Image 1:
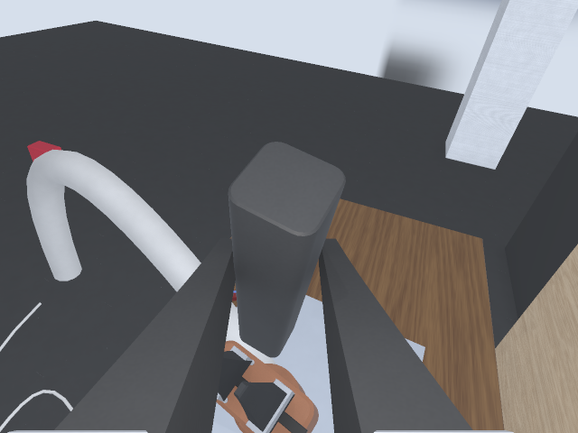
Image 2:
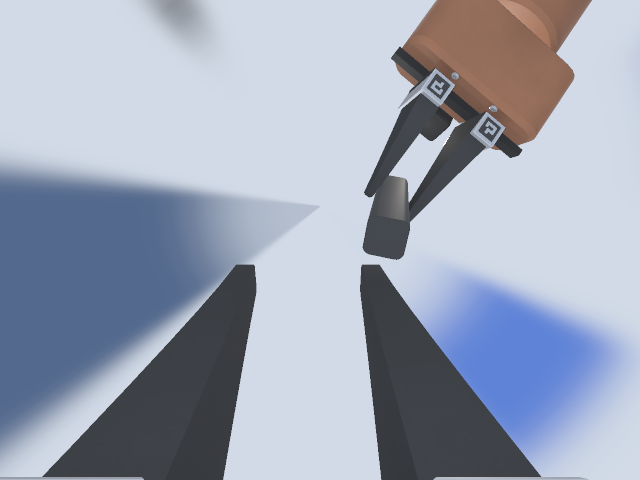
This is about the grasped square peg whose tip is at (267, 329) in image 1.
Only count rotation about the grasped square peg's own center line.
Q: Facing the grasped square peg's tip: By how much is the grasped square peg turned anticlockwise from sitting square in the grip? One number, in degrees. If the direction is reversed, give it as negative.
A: 28
